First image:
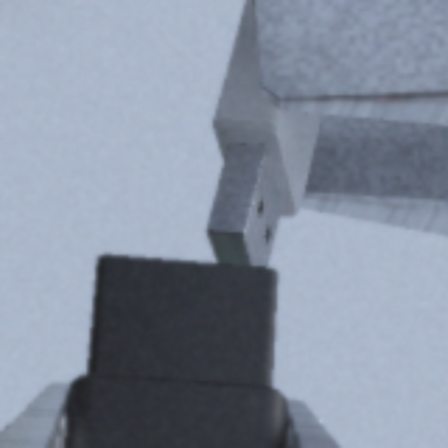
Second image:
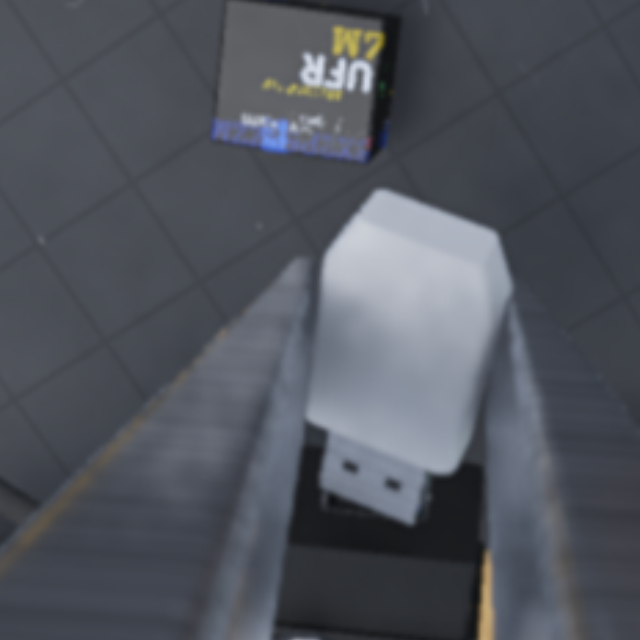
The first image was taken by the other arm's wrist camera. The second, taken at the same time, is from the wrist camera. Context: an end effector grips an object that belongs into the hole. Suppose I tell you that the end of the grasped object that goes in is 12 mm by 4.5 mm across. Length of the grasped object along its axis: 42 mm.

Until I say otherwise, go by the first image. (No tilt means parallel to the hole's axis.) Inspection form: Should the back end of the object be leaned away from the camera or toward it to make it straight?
The back end should be leaned 6° toward the camera.

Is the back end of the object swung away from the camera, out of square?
Yes

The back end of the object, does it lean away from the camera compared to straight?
Yes

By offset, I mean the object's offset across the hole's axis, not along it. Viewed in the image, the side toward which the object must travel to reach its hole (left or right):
Left

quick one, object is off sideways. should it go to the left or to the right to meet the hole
to the left

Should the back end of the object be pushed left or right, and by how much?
Left, 9°

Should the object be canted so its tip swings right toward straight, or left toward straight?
Right
